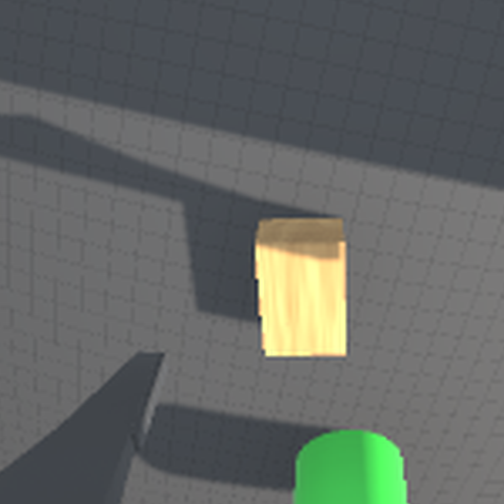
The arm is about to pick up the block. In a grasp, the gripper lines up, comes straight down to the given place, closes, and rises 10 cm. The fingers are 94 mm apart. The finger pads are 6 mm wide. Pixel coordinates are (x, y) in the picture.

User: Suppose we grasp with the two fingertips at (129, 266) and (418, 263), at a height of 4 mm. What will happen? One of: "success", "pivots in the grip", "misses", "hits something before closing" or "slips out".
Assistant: success
